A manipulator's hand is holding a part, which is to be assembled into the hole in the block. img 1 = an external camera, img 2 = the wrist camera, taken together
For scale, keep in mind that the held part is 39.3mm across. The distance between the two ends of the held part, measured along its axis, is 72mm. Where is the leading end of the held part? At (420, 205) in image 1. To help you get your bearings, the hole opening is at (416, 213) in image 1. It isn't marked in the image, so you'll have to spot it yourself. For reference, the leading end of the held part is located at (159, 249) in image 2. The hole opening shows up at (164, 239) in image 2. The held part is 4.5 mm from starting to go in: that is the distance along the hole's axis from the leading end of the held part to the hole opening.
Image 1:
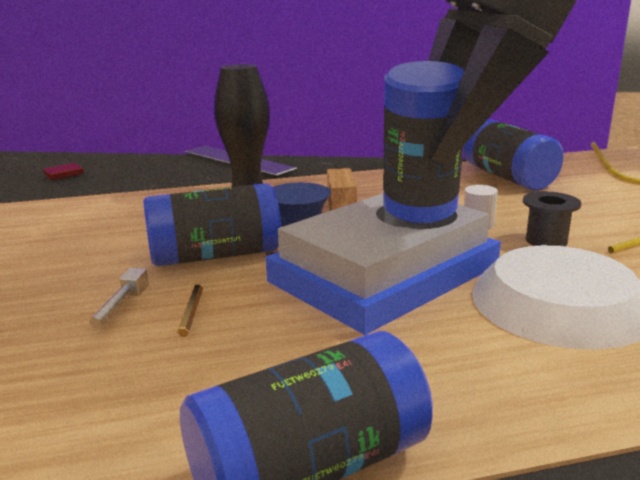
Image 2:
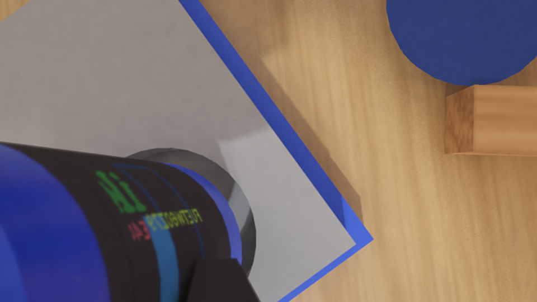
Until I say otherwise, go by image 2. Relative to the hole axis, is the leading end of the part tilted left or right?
right
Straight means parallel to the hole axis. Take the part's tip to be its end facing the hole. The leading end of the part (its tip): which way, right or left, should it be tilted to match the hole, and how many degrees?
Left, 10.0°
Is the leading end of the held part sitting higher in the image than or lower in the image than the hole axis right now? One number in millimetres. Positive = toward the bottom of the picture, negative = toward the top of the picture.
2
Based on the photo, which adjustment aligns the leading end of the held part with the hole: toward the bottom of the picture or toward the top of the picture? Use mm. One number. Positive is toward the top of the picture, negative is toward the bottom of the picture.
2
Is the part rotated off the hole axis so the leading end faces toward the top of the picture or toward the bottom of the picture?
down
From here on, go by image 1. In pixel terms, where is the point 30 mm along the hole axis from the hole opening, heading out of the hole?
(418, 159)
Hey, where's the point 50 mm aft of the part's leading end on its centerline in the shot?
(424, 117)
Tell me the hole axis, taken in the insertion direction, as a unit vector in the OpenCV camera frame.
[0.02, 0.92, 0.40]
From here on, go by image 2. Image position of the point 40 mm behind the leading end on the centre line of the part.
(47, 283)
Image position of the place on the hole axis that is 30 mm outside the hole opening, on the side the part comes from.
(125, 263)
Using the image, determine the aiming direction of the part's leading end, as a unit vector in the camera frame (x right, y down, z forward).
[0.19, 0.08, 0.98]
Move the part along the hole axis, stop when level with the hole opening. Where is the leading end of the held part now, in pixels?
(164, 246)
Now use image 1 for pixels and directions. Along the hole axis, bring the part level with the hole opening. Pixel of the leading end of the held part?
(419, 213)
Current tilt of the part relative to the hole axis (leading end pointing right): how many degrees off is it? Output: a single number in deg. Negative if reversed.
-0.3
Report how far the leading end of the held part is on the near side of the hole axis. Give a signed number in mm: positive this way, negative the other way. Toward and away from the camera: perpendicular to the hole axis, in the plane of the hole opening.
0
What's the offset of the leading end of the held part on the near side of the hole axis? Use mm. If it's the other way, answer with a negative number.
0
